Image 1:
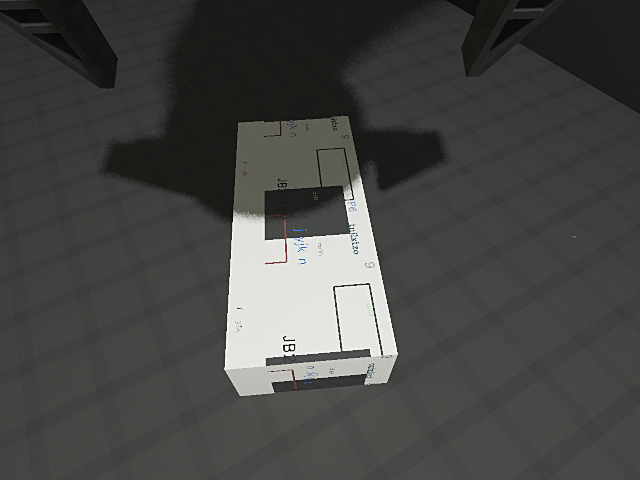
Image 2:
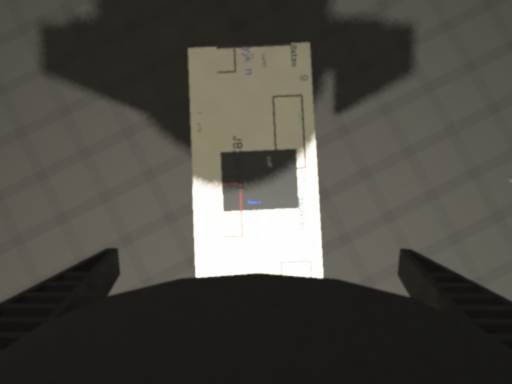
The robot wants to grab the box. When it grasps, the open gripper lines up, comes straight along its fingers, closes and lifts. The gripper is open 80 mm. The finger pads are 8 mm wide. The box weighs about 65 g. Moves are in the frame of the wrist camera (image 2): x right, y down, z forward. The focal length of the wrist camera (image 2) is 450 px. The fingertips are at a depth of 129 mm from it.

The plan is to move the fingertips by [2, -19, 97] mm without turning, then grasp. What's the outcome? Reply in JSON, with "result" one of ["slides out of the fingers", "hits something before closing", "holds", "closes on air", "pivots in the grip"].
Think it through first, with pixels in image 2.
Open fingertips: [181, 193] and [340, 193]
Their height above the table: 23 mm
Way in: clear.
The fingers overlap it by 11 mm from their tips.
Width at the pads: 60 mm
Once gripped, the pads press on it head-on.
Weight: about 65 g
Center of mass: [255, 185]
The pads can hold that.
Answer: {"result": "holds"}

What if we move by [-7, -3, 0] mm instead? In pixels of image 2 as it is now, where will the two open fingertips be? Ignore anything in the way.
[95, 251] and [374, 252]

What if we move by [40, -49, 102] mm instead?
[256, 134] and [412, 134]

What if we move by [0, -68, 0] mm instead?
[119, 23] and [398, 23]

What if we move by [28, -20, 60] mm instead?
[228, 191] and [419, 191]

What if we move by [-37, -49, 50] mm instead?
[64, 118] and [265, 118]

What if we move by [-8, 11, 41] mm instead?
[129, 274] and [341, 275]

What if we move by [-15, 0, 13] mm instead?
[85, 254] and [339, 255]
